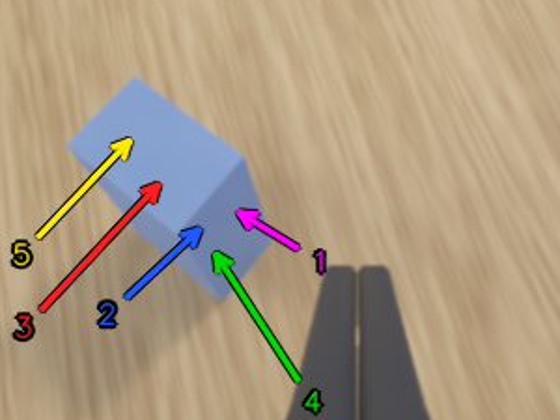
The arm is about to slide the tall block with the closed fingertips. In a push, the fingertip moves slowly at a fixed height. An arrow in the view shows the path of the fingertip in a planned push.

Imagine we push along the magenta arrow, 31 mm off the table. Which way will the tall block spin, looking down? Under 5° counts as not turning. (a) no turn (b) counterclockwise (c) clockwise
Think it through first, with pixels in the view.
The push goes from (297, 247) to (239, 213).
In the view, it goes mostly left.
The center of mass is at (182, 199). Projected to the push's height, it's at (189, 211).
The push's line passes above the center of mass.
Pushing left, above the center of mass, turns it counterclockwise.
Answer: b
